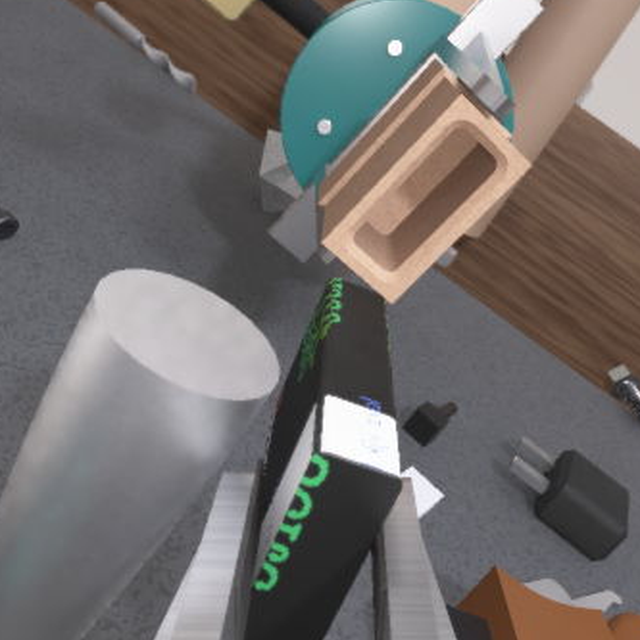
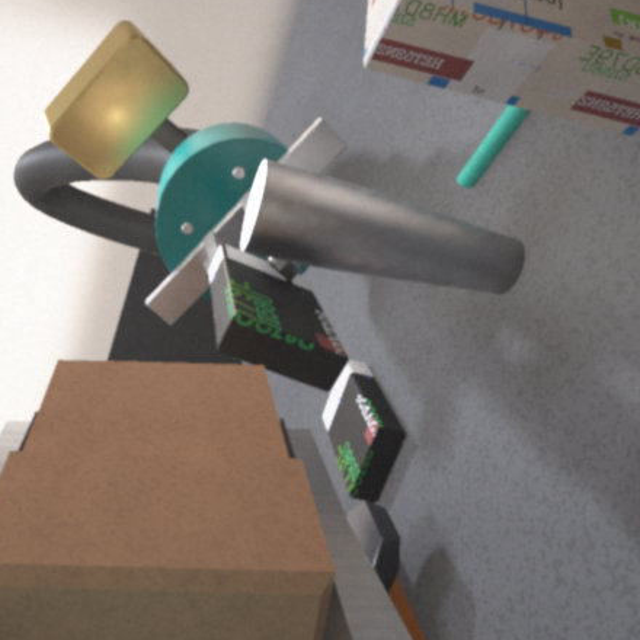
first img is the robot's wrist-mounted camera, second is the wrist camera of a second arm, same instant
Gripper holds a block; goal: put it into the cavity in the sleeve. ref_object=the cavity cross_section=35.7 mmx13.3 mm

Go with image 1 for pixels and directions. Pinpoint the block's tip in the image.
[327, 359]
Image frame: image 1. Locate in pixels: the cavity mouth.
[424, 204]
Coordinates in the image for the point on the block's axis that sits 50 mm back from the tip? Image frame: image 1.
[316, 506]
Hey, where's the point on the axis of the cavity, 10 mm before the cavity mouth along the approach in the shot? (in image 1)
[428, 216]
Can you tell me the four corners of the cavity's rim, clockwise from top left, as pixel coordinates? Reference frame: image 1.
[461, 124], [503, 166], [391, 278], [349, 241]
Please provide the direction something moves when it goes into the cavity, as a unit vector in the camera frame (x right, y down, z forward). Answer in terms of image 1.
[-0.01, -0.42, 0.91]
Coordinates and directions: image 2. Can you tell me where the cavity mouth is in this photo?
[160, 406]
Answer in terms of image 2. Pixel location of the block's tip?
[283, 354]
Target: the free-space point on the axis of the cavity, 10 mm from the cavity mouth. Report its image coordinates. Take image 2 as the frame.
[161, 384]
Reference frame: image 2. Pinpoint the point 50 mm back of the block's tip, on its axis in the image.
[261, 288]
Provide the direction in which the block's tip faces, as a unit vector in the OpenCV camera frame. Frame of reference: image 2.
[-0.01, 0.42, -0.91]
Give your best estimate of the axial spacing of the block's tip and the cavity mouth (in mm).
29.2 mm
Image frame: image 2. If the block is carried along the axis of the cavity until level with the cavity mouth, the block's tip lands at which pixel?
[304, 413]
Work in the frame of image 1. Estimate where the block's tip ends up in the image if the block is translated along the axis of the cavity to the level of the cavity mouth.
[330, 306]
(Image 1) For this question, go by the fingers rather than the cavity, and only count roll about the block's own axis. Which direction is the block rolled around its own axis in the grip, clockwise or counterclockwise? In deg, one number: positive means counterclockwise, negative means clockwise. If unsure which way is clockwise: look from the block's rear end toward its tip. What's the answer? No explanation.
-19.7
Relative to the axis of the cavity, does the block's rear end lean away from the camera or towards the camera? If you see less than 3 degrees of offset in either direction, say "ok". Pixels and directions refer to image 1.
ok
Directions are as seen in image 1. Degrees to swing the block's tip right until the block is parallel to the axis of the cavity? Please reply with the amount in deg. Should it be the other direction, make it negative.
-0.2
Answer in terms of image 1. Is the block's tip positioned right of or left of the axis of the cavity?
Left
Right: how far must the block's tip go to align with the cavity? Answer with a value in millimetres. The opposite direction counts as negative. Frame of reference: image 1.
23.7
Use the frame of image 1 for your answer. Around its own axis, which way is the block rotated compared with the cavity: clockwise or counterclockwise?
Counterclockwise
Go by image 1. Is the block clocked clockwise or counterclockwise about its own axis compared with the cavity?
Counterclockwise
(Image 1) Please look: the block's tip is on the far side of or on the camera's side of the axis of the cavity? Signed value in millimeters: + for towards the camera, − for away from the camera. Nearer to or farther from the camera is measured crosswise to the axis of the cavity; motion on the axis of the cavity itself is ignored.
-22.2
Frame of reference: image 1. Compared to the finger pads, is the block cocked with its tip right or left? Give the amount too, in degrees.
Right, 0.2 degrees
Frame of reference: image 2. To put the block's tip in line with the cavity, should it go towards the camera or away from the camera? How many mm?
Towards, 7.1 mm
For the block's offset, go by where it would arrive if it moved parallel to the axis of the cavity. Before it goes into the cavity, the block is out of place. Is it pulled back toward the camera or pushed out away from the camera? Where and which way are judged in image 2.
Pushed out
